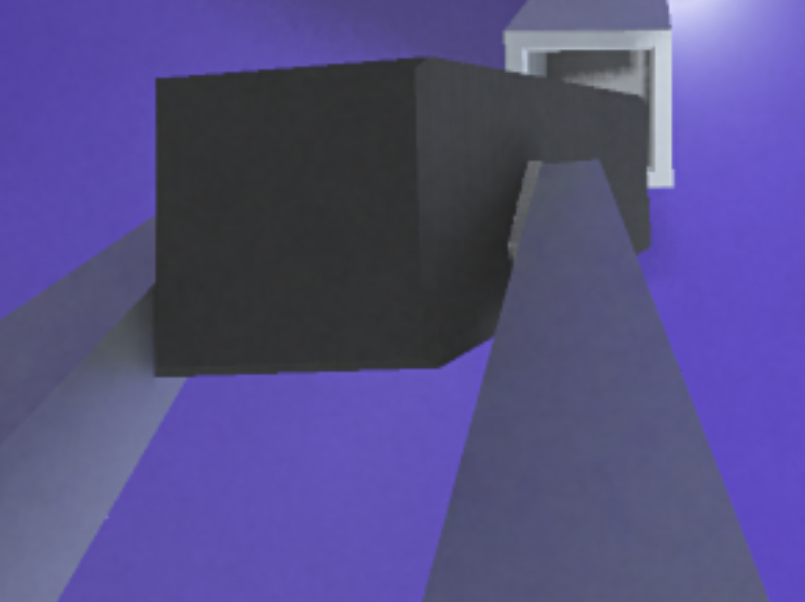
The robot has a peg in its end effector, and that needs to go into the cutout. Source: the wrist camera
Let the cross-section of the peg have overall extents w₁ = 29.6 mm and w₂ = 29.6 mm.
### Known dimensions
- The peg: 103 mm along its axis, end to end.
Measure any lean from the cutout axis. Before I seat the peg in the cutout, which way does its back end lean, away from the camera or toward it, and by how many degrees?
Toward the camera, by 14 degrees.

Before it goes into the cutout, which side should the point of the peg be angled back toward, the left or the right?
It should be angled back toward the left.

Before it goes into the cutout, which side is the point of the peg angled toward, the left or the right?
It's angled toward the right.

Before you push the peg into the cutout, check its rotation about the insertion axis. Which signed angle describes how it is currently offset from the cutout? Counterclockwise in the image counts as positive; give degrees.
+4°

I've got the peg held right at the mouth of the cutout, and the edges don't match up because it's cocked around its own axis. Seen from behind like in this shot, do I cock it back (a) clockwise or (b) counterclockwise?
a

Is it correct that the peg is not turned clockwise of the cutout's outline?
Yes
